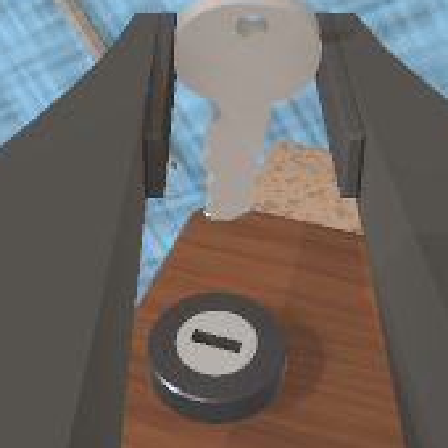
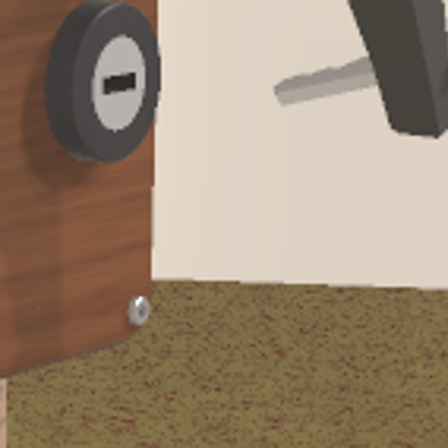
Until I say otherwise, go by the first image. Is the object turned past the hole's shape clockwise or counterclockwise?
counterclockwise
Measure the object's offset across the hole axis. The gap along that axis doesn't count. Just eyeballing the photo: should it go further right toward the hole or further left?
It should go further left.
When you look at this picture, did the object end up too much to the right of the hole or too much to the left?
right
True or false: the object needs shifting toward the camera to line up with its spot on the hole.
False
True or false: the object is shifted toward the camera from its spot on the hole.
True
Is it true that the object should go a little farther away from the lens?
Yes
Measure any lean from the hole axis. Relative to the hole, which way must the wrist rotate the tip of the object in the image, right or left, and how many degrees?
Right, 5 degrees
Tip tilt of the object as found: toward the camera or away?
As found, the tip is tilted 19° away from the camera.
